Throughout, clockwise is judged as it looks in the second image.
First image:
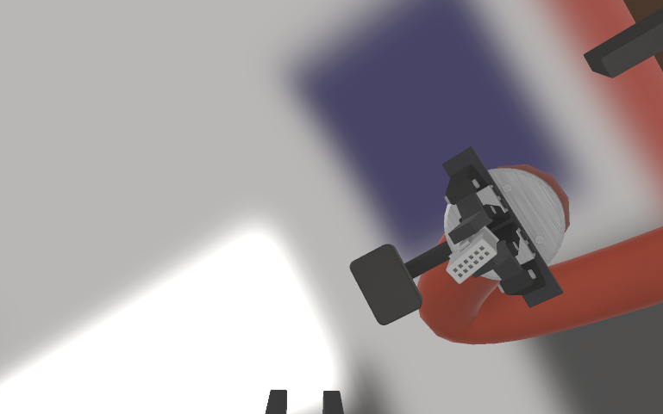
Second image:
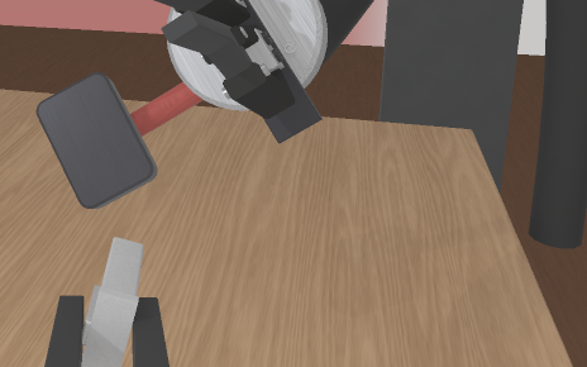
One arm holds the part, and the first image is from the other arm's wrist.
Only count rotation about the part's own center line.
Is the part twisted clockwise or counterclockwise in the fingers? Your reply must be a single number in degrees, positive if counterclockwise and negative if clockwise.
-12

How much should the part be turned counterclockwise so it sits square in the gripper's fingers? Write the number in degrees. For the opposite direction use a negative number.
+12
